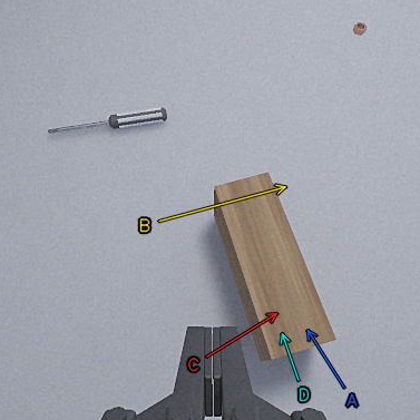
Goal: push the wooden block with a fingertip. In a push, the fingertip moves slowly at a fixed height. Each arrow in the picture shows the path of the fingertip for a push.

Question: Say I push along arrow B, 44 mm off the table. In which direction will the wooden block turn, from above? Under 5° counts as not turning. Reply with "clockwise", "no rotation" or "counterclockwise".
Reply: clockwise
